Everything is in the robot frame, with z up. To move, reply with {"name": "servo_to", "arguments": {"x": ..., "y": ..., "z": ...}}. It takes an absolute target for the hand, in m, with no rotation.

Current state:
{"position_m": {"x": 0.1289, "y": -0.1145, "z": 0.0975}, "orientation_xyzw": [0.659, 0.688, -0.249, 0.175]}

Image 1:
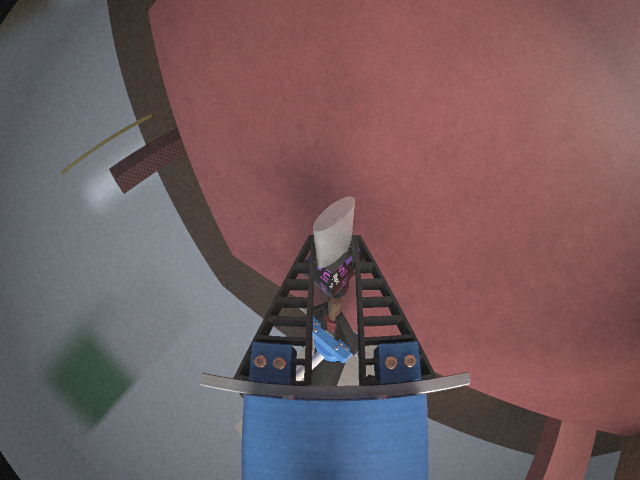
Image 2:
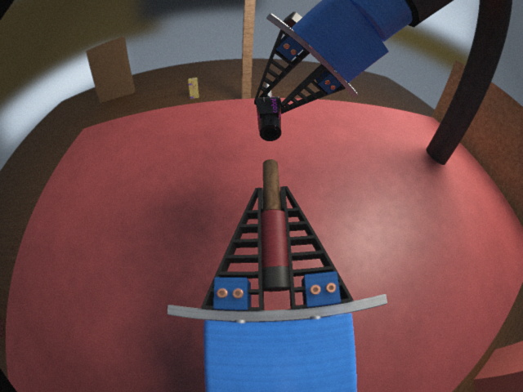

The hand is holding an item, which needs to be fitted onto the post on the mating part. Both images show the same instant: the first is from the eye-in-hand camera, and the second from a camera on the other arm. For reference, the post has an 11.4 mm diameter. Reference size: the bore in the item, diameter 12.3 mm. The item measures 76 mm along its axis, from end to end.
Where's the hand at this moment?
{"x": 0.1289, "y": -0.1145, "z": 0.0975}

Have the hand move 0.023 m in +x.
{"name": "servo_to", "arguments": {"x": 0.1519, "y": -0.1145, "z": 0.0975}}
